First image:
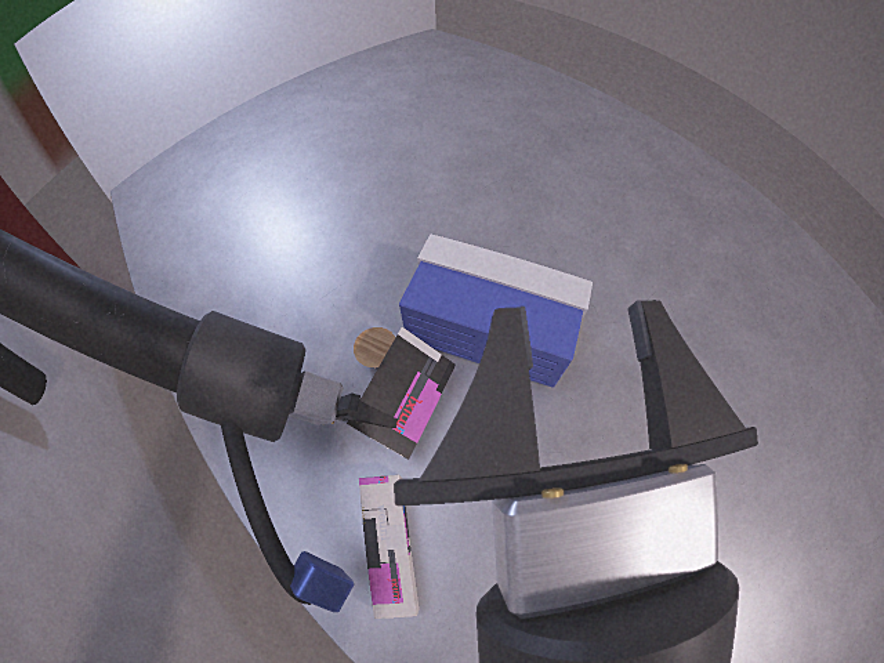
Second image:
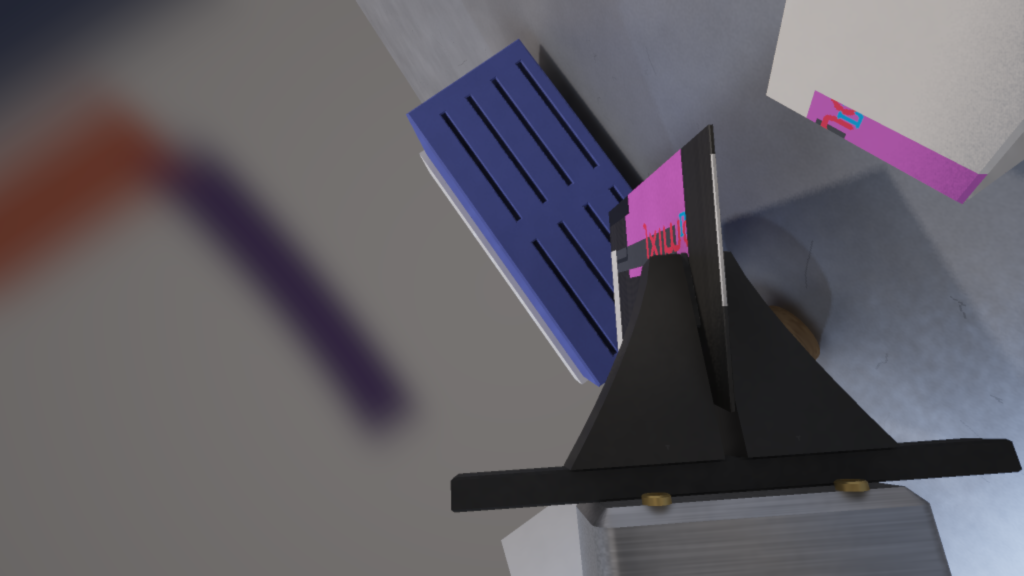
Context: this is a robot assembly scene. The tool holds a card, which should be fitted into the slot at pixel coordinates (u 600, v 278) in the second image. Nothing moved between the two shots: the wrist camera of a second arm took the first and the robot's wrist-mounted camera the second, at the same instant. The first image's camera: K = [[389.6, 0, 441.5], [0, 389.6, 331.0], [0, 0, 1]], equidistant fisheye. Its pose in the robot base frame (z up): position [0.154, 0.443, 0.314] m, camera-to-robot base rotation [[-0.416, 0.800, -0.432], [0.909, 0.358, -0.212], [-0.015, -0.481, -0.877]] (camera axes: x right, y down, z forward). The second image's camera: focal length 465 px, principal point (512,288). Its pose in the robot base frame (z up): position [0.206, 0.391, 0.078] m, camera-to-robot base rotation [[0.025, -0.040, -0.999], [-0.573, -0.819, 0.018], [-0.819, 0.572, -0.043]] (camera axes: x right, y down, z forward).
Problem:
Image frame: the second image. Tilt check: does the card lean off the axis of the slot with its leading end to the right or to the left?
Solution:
Left
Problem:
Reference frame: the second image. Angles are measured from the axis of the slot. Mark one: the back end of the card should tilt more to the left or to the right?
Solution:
left
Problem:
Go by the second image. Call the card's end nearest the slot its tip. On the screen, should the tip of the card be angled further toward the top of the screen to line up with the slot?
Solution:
No
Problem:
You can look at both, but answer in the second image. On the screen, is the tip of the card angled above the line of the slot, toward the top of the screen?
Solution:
Yes
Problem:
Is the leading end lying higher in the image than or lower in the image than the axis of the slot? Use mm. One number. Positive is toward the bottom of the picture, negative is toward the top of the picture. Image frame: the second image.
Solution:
+4
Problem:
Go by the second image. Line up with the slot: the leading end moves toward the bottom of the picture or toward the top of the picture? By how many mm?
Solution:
Up, 4 mm
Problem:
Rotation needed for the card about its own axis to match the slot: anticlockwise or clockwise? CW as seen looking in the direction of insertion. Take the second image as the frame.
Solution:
Anticlockwise
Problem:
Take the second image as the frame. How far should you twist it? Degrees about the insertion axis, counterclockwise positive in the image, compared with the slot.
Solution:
+31
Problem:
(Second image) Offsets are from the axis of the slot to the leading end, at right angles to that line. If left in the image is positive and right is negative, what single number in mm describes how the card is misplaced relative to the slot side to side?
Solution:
-3 mm
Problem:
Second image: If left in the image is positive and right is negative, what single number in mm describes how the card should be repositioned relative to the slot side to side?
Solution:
+3 mm
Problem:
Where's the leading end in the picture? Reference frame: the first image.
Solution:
(429,346)
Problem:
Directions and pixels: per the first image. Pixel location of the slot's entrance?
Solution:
(441,334)
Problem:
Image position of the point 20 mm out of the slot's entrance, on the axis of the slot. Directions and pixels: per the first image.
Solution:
(432,355)
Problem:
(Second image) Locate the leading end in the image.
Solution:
(614,284)
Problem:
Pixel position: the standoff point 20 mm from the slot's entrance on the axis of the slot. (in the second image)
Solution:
(610,271)
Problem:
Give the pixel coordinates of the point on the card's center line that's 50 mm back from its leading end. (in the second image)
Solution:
(659,277)
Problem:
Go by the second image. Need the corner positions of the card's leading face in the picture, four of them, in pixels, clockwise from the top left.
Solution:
(608,216), (611,215), (620,353), (618,353)
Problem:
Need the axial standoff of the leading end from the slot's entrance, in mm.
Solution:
13 mm
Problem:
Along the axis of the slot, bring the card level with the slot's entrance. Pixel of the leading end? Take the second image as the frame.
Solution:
(607,288)
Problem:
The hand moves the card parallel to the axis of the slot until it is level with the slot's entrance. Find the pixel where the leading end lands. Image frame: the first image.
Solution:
(435,332)
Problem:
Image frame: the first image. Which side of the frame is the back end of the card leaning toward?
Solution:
Left
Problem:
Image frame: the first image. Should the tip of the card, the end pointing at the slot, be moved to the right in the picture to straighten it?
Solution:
No
